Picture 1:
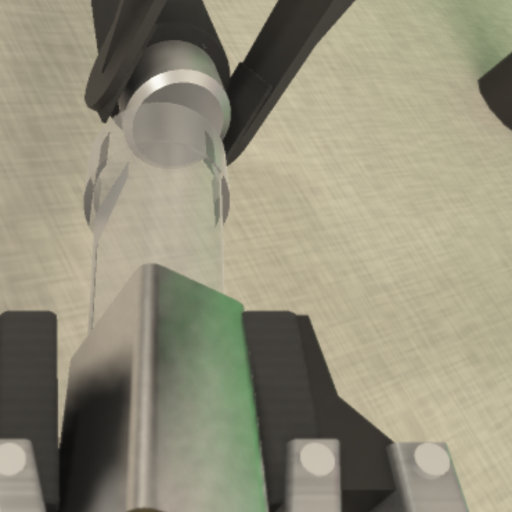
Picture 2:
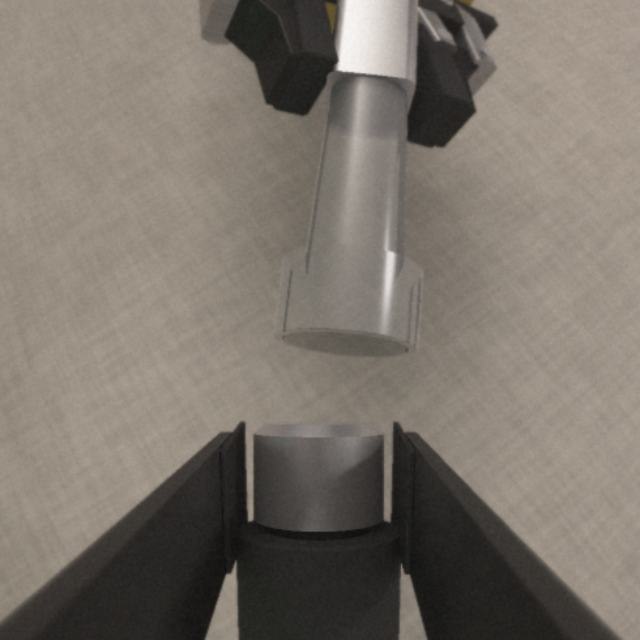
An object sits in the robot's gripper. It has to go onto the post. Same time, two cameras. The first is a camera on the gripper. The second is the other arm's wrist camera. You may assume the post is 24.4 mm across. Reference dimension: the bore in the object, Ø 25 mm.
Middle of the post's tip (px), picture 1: [177, 125]
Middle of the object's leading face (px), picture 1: [156, 165]
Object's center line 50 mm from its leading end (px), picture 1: [153, 321]
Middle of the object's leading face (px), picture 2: [345, 345]
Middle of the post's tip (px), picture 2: [318, 423]
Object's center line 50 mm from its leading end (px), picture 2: [365, 124]
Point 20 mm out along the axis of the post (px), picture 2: [318, 317]
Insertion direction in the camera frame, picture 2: [0.00, 0.98, -0.18]
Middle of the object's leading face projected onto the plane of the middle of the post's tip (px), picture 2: [345, 422]
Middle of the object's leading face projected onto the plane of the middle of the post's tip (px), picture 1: [148, 130]
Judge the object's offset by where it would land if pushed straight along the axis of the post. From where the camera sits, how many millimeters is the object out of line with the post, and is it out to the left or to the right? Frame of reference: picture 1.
6.4 mm, to the left
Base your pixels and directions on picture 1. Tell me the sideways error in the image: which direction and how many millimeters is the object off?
Left, 6.4 mm
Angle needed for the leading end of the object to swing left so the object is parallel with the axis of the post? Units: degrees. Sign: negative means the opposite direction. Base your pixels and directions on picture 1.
7
